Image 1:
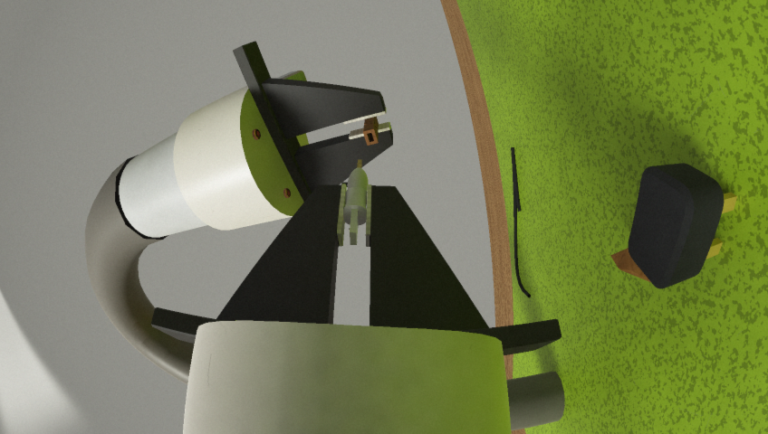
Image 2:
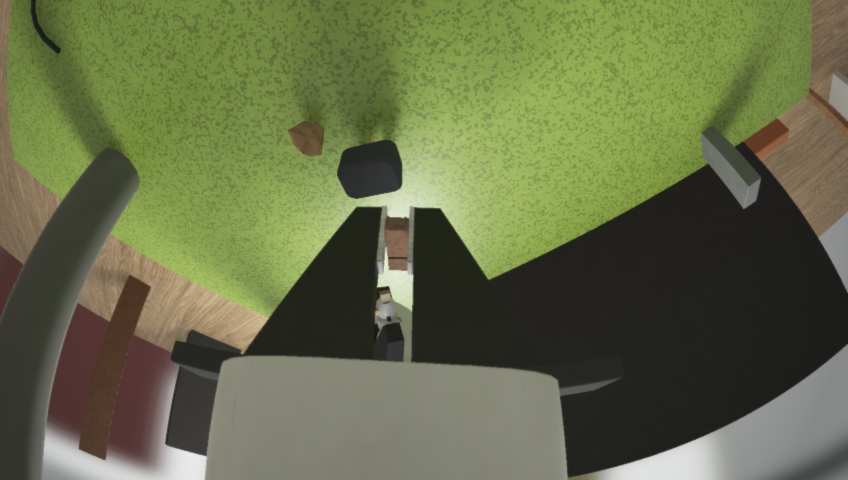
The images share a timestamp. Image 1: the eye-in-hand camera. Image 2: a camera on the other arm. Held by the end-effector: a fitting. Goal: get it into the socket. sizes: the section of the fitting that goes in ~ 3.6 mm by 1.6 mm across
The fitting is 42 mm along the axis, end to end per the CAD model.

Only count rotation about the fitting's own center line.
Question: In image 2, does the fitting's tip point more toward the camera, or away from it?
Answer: Toward
